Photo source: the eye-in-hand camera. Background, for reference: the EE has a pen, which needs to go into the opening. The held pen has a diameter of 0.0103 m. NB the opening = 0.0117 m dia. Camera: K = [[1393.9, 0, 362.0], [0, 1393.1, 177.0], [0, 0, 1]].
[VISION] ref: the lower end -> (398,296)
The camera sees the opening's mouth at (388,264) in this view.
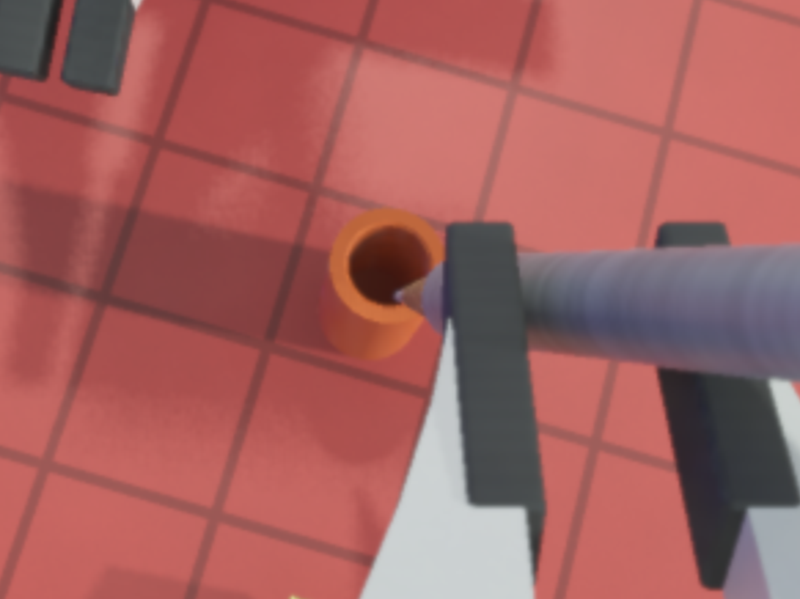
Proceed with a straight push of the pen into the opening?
Not yet. Swing the pen's tail end 13.6 degrees to the left and 11.5 degrees toward the top of the picture, pivoting on its lower end. Shift the pen 0.0064 m toward the top of the picture. Then slide it straight in.
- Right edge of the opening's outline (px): (429,265)
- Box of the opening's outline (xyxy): [347, 224, 429, 305]
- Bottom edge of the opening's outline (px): (388,305)
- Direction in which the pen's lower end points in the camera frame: [-0.31, 0.07, 0.95]
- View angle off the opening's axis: 13.7 degrees
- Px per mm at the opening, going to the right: 7.0
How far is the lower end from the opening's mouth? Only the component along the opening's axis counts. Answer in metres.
Hard to tell when looking along the axis: roughly 0.0000 to 0.0120 m. A look from the side would help.
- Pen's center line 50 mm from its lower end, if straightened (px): (451,197)
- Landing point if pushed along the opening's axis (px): (391,309)
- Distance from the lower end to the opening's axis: 0.0064 m
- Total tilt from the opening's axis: 18.0 degrees
